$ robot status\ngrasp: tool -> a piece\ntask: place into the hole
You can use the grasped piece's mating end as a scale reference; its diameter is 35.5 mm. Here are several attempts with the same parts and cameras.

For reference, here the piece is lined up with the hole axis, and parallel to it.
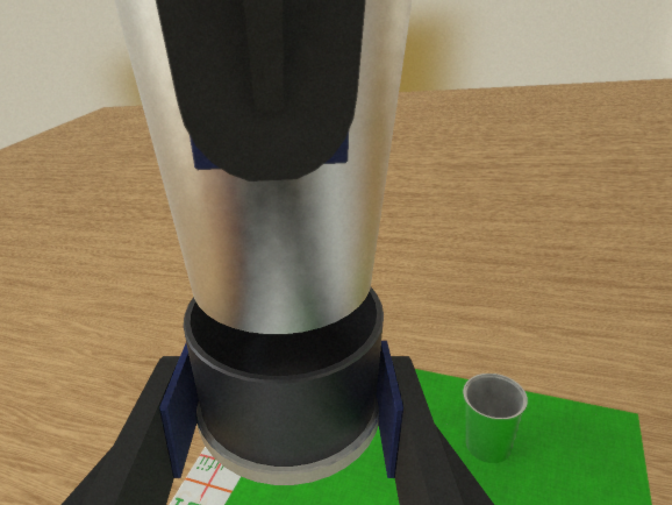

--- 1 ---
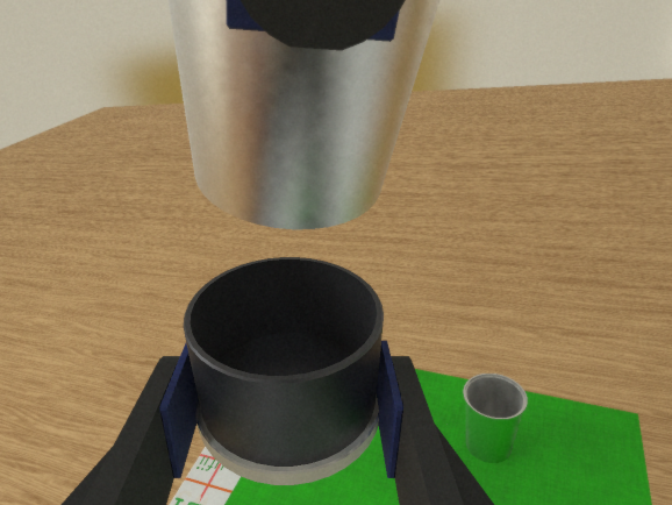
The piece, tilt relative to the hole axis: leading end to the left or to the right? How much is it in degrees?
6° left
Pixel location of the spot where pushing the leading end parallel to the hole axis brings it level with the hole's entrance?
(294,285)

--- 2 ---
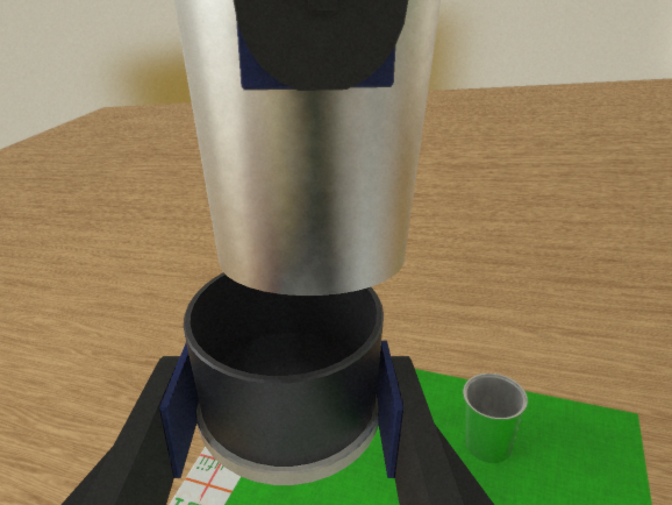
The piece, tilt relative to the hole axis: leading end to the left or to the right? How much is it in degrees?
0°
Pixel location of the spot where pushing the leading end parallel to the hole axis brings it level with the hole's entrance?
(312,307)

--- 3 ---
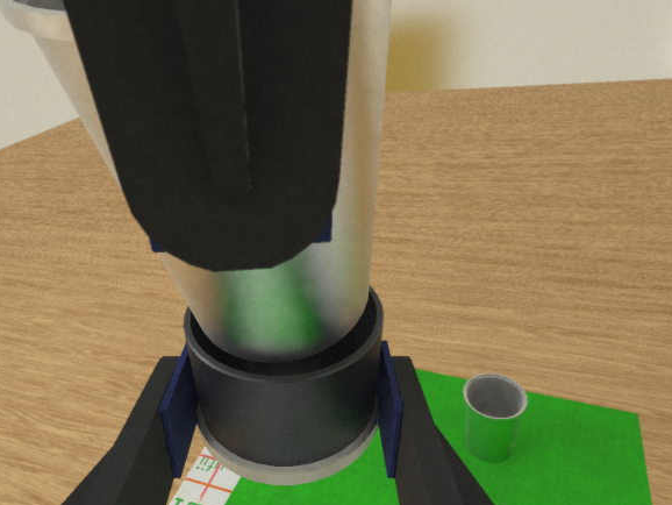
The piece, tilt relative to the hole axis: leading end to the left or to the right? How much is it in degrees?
6° right
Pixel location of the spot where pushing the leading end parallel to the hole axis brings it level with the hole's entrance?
(282,307)

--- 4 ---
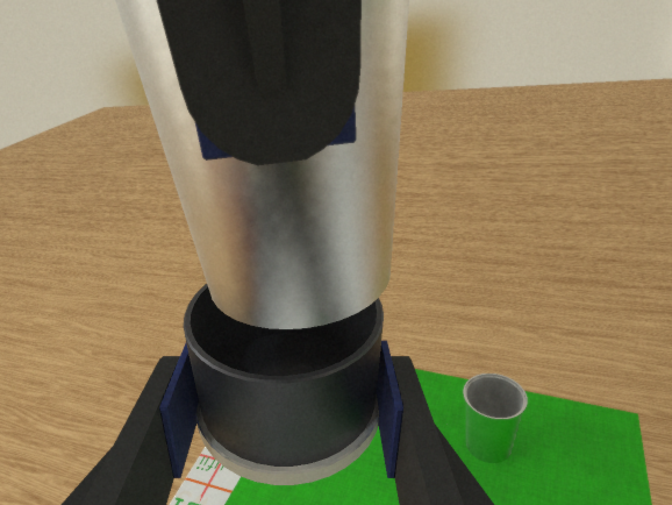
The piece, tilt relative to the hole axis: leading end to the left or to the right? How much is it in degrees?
4° right
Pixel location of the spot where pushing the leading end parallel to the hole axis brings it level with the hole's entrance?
(300,309)
